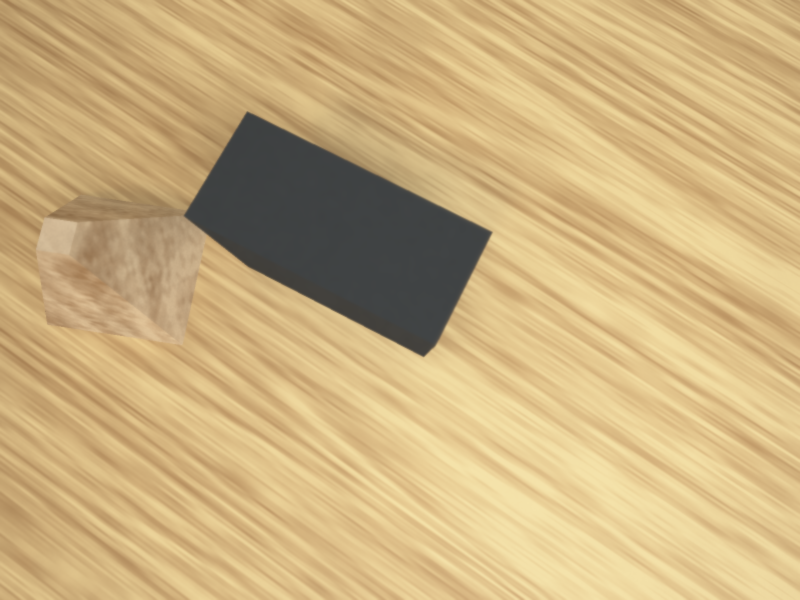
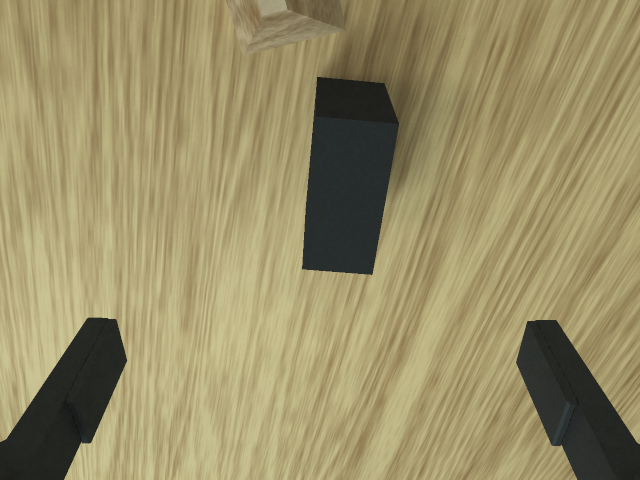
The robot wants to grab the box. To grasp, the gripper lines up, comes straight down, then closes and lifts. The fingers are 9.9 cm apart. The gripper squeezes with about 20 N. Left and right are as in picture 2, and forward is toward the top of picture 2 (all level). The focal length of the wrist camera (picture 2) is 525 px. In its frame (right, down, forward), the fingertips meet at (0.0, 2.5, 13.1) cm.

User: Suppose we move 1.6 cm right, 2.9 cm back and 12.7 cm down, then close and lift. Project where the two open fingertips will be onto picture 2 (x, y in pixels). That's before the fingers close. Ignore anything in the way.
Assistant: (252, 203) and (457, 203)

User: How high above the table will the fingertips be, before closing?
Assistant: 7.6 cm

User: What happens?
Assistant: The fingers miss it, and close on air.

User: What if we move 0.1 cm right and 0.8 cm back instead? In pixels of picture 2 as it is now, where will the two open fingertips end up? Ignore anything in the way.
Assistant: (132, 362) and (517, 364)

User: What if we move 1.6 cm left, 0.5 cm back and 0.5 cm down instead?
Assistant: (72, 342) and (450, 344)

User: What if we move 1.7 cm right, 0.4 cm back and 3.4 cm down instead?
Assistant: (217, 273) and (540, 274)

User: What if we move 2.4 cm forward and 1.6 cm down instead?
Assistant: (124, 223) and (519, 224)
